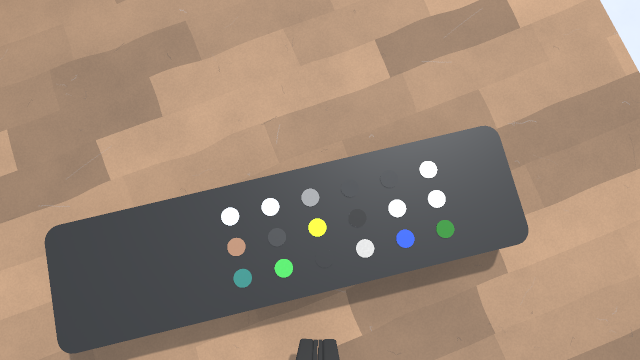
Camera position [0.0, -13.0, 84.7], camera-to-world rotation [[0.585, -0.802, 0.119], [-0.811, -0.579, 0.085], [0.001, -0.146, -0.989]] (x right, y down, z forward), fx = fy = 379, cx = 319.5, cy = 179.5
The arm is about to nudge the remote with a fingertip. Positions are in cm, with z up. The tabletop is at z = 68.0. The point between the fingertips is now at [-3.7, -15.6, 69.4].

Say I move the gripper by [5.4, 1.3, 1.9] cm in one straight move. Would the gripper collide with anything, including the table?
No
